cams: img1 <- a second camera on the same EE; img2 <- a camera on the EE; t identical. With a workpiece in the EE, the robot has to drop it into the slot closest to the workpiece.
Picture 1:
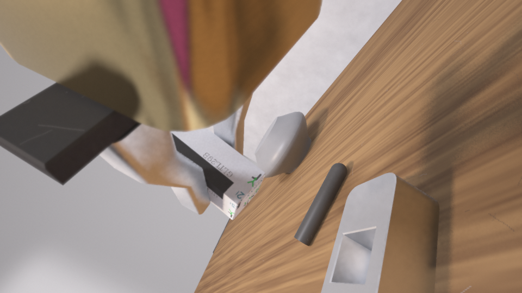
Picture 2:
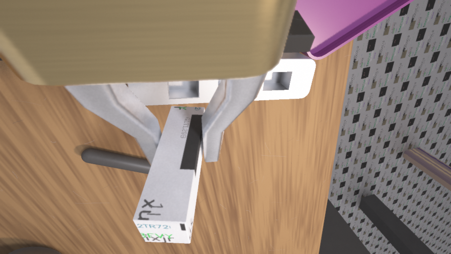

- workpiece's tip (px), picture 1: (249, 197)
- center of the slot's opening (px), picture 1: (351, 255)
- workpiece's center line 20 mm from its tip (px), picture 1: (215, 170)
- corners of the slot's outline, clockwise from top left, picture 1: (342, 234), (375, 227), (364, 283), (330, 281)
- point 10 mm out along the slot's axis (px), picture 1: (333, 244)
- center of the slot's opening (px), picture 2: (183, 83)
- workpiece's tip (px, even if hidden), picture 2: (189, 118)
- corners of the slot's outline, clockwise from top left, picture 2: (167, 69), (198, 68), (198, 97), (169, 98)
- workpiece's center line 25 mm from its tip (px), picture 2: (182, 150)
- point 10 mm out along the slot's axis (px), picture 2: (184, 88)
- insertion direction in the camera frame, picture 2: [-0.22, -0.51, 0.83]
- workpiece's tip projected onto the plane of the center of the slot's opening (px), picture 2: (183, 86)
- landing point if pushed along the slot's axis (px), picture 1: (348, 255)
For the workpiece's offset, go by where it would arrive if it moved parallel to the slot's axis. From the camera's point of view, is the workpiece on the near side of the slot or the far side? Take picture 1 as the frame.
The far side.
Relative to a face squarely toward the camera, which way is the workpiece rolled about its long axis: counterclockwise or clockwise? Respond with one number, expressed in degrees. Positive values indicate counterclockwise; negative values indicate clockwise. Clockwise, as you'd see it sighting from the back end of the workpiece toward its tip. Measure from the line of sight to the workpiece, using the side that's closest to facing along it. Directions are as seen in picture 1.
23
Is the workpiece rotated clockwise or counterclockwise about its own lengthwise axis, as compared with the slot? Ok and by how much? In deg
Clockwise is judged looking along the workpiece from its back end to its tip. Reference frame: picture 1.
3° counterclockwise
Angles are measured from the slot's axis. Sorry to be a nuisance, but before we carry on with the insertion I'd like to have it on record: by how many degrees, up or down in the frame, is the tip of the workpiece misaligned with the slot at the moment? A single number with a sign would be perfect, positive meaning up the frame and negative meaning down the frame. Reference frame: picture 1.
-8°
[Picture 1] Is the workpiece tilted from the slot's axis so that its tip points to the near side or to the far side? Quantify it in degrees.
16° to the near side
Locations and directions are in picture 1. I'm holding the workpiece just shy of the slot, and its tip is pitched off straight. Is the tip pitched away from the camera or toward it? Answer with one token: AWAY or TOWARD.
TOWARD
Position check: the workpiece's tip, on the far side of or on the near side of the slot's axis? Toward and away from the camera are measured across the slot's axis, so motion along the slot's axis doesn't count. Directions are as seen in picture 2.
far side
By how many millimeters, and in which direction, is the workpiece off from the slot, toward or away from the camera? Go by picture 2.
2.3 mm away from the camera
